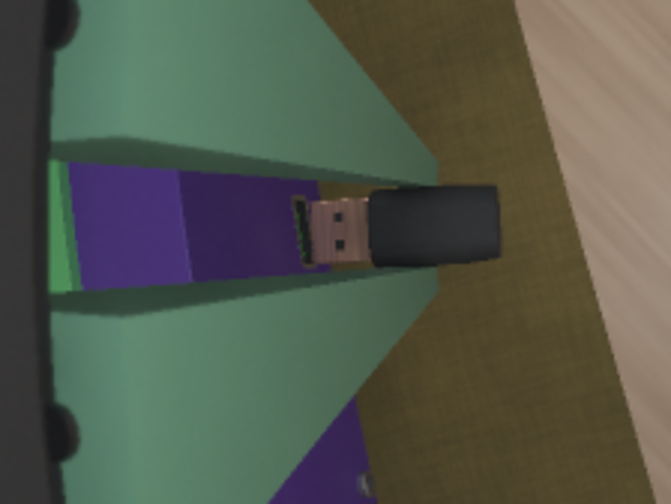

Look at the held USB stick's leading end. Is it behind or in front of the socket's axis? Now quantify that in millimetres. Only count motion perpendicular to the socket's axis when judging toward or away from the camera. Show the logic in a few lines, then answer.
Tip at [315, 233], socket at [304, 231]
Gap along the axis ≈ 2.7 mm
Pushed straight in, it lands at [302, 235]
Its miss has a component of 2.2 px toward the viewer
Scale that way ≈ 2.13 px/mm
Offset = 2.2 / 2.13 = 1.0 mm
Final answer: in front, 1.0 mm
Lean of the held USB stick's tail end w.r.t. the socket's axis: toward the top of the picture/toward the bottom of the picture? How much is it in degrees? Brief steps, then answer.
Tip at [315, 233]
30 mm back along its center line: [465, 223]
If it were straight, that would be at [459, 203]
The difference has a component of 21.5 px toward the bottom of the picture
At about 5.34 px/mm, that's 21.5 / 5.34 = 4.0 mm
Its tail end leans asin(4.0 / 30) = 8° that way, so its tip points toward the top of the picture
Final answer: down, 8°
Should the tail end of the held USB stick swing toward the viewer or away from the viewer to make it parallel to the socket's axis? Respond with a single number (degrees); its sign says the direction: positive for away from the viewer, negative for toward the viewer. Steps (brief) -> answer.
If it were straight, the held USB stick would be seen about 66° from end-on
It's seen about 72° from end-on
Its tail end leans 72 - 66 = 6° away from the viewer, so its tip points toward the viewer
Final answer: -6
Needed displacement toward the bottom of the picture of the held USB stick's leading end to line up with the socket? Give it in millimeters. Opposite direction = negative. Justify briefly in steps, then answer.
Tip at [315, 233], socket at [304, 231]
Gap along the axis ≈ 2.7 mm
Pushed straight in, it lands at [302, 235]
Its miss has a component of 3.5 px toward the bottom of the picture
Scale that way ≈ 5.11 px/mm
Offset = 3.5 / 5.11 = 0.7 mm
Final answer: -0.7
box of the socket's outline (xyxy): [293, 199, 314, 263]
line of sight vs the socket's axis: 65°
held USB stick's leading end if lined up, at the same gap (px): [316, 229]
